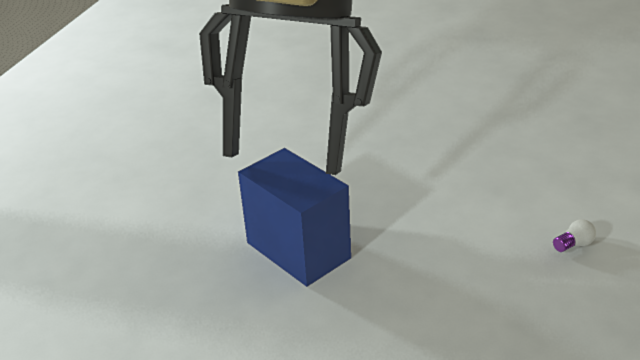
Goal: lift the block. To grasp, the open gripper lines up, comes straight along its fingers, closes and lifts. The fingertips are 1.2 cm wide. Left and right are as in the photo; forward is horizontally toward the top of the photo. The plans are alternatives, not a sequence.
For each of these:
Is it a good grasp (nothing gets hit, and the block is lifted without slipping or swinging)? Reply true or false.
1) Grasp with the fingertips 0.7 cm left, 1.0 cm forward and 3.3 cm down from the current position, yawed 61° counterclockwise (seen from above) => true
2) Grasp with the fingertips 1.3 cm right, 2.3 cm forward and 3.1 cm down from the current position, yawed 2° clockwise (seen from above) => false
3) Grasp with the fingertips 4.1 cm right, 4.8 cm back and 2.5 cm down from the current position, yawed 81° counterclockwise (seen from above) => false
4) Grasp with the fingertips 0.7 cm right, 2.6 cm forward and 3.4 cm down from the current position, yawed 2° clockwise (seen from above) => false
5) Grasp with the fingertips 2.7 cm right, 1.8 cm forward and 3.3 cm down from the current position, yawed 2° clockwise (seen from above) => false
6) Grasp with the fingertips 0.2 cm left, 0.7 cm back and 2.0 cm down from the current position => false
